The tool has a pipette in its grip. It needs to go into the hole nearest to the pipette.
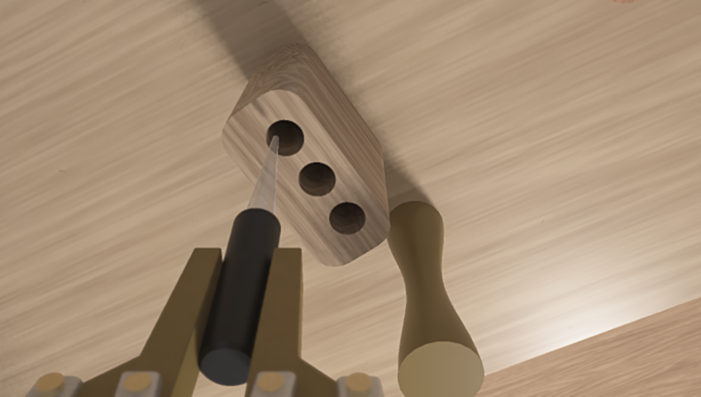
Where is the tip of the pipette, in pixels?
(275, 137)
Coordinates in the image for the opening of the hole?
(285, 138)
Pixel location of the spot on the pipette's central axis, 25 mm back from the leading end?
(268, 175)
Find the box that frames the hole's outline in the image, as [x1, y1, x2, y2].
[265, 119, 304, 156]
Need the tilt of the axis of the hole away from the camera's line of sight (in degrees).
20
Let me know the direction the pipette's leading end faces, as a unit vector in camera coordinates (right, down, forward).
[-0.01, -0.54, 0.84]
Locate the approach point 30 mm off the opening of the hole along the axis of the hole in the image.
(275, 171)
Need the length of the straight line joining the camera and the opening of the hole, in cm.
22.7 cm
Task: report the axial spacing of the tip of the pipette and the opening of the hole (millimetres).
5.7
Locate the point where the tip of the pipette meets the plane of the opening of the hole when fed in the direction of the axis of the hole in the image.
(277, 132)
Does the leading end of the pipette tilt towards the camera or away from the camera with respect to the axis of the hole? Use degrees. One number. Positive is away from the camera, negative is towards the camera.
-7
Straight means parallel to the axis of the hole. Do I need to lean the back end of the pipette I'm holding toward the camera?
Yes.
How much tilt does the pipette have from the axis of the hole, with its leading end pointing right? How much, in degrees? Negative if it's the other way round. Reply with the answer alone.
-3
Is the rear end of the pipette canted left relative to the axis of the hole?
no
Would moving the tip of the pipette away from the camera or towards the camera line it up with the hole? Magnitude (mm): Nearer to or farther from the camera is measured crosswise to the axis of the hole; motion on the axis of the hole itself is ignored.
1.3 mm away
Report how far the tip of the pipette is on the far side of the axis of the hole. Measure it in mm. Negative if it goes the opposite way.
-1.3
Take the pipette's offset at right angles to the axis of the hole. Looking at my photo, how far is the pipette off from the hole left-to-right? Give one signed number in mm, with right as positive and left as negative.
-3.0 mm
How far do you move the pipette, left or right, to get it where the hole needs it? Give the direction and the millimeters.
3.0 mm right
